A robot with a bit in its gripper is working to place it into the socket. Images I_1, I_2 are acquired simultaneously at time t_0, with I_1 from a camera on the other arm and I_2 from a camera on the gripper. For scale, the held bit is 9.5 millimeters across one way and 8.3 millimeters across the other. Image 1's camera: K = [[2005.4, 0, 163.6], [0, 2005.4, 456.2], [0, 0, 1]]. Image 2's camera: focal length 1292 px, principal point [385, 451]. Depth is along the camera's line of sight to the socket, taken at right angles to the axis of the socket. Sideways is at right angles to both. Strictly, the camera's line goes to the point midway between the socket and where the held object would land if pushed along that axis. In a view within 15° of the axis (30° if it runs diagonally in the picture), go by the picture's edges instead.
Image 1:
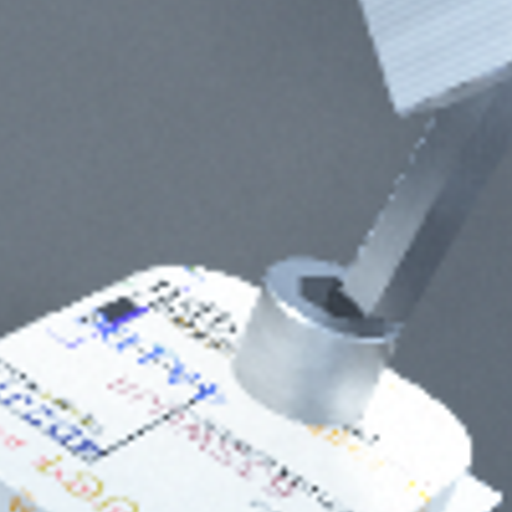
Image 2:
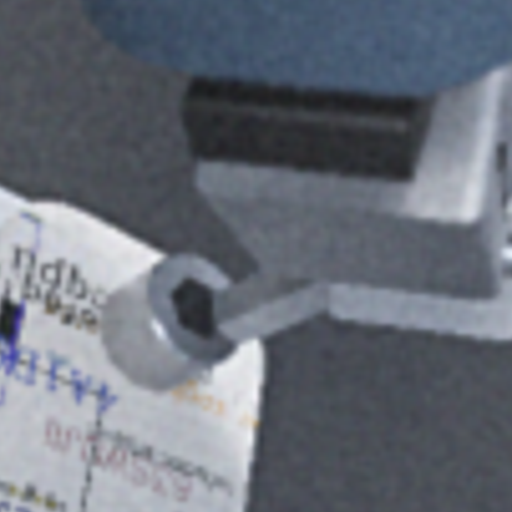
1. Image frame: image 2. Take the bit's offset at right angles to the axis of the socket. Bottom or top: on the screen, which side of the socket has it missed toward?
bottom

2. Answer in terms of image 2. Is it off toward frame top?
No

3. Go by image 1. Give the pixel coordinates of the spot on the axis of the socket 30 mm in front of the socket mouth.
[434, 63]

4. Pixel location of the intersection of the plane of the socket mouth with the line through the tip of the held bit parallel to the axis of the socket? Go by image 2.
[222, 321]

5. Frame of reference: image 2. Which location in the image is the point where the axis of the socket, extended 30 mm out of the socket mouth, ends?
[339, 225]

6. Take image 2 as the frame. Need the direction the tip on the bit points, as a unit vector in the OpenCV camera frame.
[-0.76, 0.24, 0.61]

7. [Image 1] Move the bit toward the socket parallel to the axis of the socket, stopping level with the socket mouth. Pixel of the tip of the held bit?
[367, 316]

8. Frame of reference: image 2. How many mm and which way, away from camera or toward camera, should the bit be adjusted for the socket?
2.9 mm toward the camera.

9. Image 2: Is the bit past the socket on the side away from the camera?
Yes

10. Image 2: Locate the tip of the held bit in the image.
[232, 316]

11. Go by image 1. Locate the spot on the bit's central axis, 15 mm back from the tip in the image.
[434, 194]

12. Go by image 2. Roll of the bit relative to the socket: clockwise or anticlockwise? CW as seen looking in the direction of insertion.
Clockwise

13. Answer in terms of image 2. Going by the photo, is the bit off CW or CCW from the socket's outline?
It's off 11° CW.

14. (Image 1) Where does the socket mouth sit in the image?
[336, 297]

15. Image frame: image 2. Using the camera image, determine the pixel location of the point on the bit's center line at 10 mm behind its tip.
[281, 294]

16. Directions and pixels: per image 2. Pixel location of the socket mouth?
[198, 308]

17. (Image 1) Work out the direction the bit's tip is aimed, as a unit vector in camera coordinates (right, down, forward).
[-0.38, 0.73, 0.56]

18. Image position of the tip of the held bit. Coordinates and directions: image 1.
[374, 300]

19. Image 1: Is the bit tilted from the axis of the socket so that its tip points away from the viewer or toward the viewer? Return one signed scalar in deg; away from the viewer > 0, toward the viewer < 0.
2
